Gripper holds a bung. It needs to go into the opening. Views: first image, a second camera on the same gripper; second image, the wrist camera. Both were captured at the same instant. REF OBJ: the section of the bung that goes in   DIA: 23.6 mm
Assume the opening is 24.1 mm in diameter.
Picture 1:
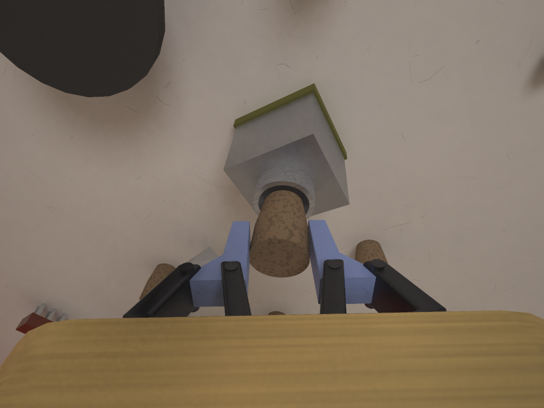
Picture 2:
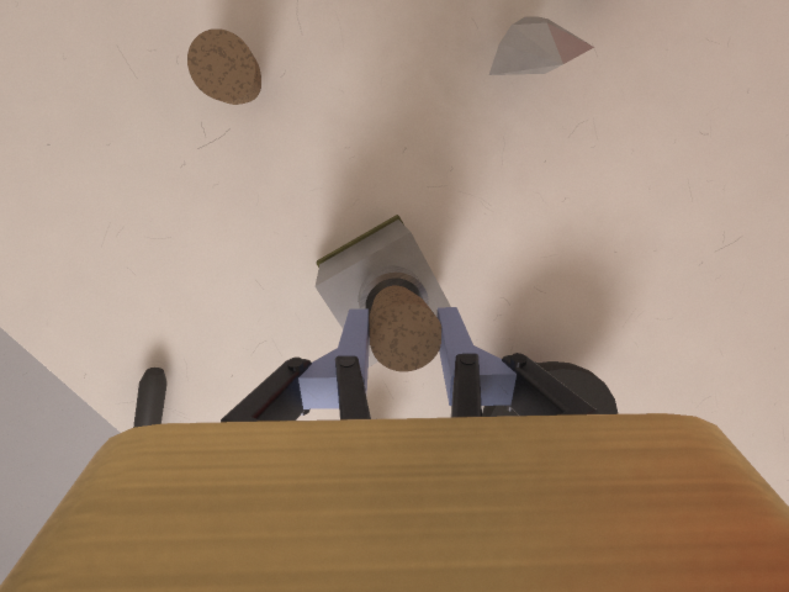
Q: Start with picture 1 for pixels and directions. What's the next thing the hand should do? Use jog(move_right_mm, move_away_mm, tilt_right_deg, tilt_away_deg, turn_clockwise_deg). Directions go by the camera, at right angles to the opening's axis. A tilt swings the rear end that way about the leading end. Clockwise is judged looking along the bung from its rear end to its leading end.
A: jog(0.0, 0.2, 0, 0, 0)
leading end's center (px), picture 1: (283, 204)
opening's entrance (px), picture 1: (283, 204)
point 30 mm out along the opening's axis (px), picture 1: (279, 255)
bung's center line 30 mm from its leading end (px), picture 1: (279, 255)
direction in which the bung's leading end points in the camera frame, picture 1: [0.09, -0.68, 0.73]
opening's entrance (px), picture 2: (394, 306)
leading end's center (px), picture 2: (394, 306)
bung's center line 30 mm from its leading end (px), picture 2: (405, 336)
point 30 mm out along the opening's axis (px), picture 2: (405, 335)
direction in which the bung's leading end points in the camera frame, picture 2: [-0.13, -0.29, 0.95]
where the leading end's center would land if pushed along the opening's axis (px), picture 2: (394, 306)
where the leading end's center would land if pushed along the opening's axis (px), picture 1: (283, 204)

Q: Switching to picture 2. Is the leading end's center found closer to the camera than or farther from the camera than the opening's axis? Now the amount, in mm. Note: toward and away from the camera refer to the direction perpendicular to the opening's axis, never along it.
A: farther, 0.2 mm
